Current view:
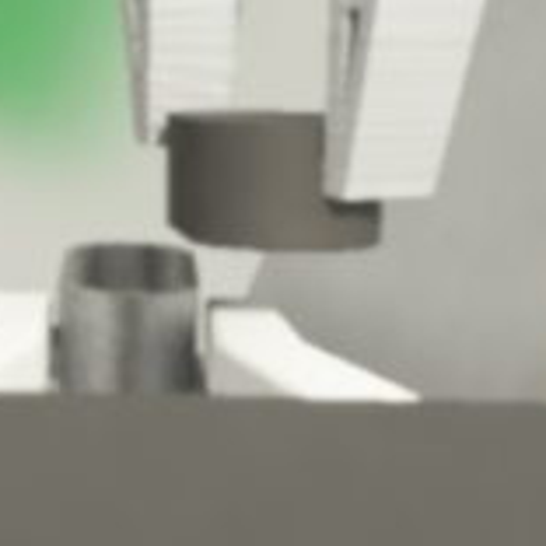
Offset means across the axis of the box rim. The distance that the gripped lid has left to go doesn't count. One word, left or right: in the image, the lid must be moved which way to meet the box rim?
left
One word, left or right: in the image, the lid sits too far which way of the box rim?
right
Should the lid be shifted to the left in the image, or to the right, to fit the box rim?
It should be shifted to the left.
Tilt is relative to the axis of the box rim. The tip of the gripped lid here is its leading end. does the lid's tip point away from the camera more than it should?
no
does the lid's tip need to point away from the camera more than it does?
yes
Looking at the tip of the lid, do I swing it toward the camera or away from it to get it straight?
Away
